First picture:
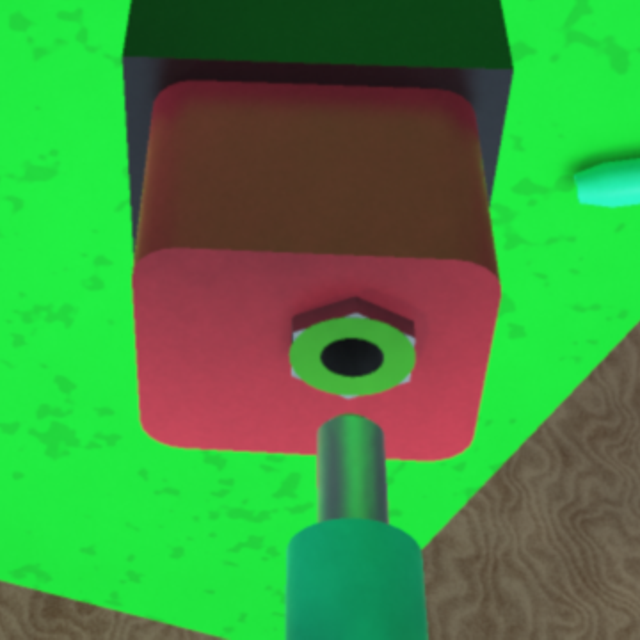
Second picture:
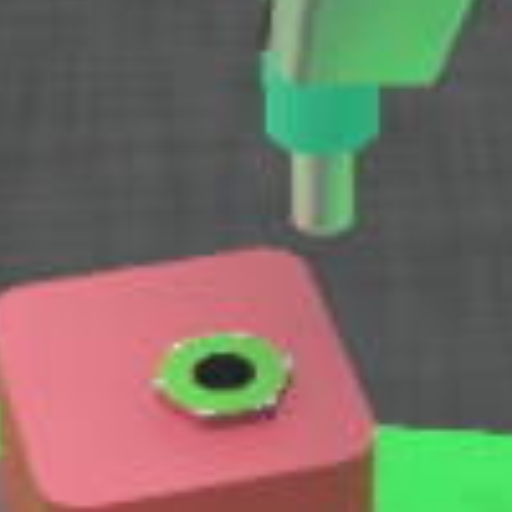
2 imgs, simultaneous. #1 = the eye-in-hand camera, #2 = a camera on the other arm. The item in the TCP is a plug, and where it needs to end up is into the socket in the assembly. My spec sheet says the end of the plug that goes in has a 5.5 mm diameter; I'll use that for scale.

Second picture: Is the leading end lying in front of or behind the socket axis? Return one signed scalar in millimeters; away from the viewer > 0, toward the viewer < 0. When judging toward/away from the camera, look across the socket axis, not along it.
3
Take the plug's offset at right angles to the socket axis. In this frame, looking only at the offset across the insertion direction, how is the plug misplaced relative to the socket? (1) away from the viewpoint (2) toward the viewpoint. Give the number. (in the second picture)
1
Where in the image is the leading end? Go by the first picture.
[350, 427]
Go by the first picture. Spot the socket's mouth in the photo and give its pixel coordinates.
[352, 357]
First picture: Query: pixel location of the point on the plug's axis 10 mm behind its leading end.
[353, 543]
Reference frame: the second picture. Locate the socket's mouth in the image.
[223, 372]
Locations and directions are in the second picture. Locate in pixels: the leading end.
[323, 223]
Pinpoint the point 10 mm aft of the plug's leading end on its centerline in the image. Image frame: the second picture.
[322, 133]
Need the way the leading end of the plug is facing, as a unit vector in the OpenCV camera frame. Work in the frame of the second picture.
[-0.03, 0.84, 0.54]
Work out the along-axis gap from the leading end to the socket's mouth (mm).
14 mm
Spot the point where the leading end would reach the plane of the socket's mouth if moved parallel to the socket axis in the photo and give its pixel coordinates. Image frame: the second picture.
[324, 347]
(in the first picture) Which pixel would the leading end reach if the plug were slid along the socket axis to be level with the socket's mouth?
[345, 288]
